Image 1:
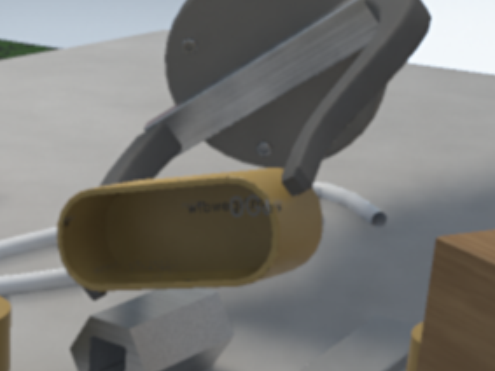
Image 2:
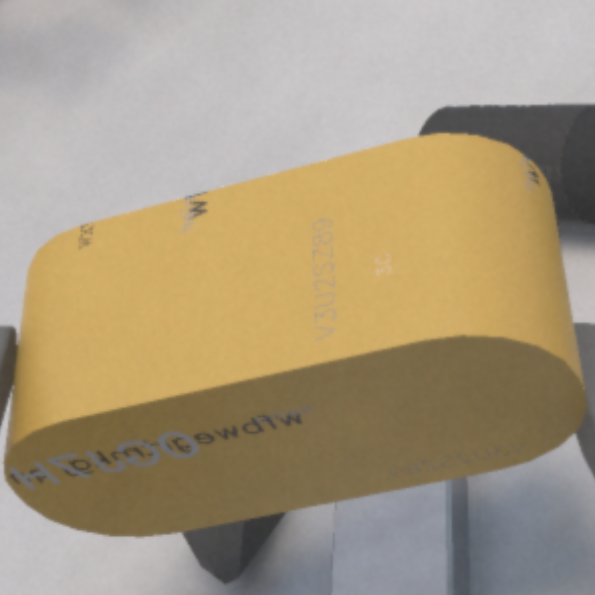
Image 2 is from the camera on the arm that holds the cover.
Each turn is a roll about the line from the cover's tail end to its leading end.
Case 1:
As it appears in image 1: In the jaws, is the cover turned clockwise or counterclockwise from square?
clockwise
